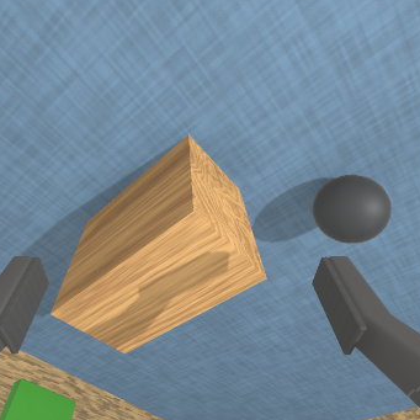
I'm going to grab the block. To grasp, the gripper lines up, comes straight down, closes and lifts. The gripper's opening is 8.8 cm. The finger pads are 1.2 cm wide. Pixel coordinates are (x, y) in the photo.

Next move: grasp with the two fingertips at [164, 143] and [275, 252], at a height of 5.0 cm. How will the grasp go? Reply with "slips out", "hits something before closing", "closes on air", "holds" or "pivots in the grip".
holds
